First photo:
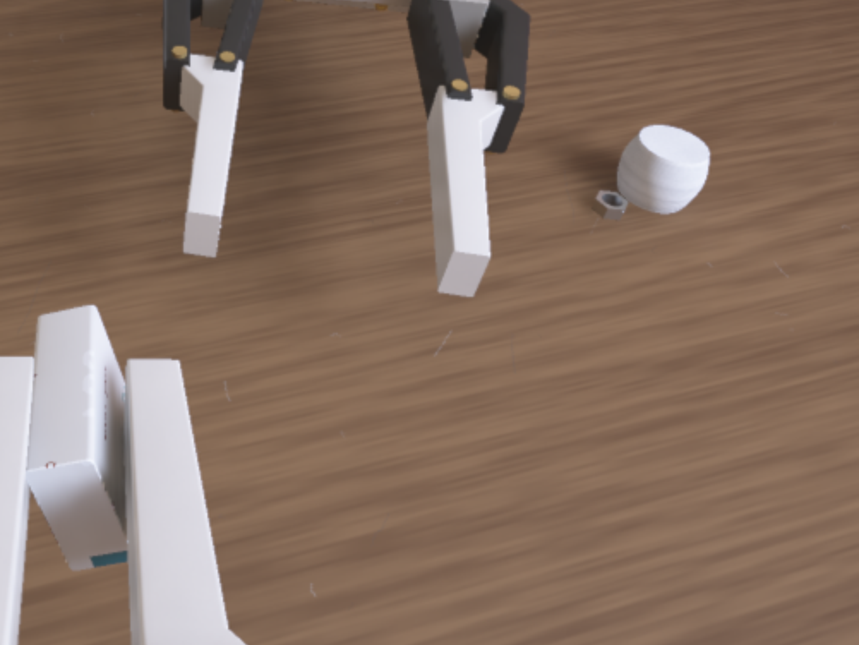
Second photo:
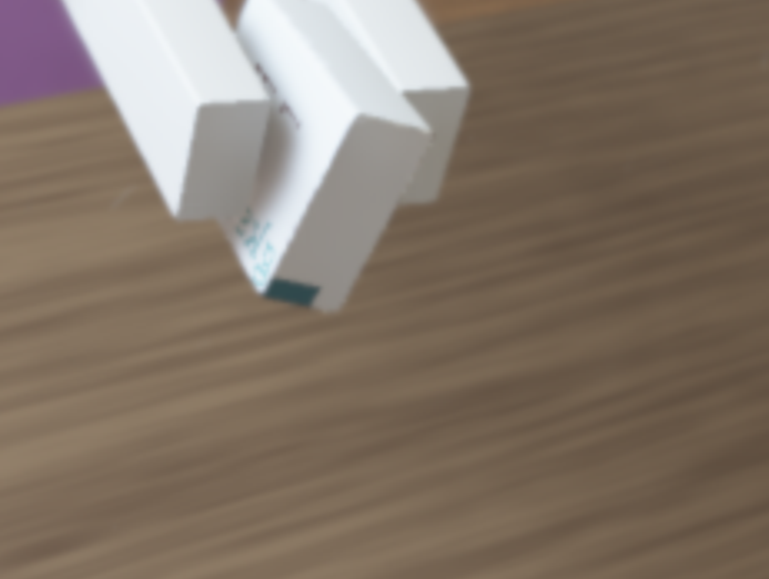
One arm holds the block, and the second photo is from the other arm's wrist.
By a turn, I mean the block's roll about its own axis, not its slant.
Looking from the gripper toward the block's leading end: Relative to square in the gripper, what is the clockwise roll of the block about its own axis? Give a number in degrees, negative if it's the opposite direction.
-17
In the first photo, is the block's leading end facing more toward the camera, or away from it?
away
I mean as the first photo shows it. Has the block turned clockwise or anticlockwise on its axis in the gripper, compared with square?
anticlockwise
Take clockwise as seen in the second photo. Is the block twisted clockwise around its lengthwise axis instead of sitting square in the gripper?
yes
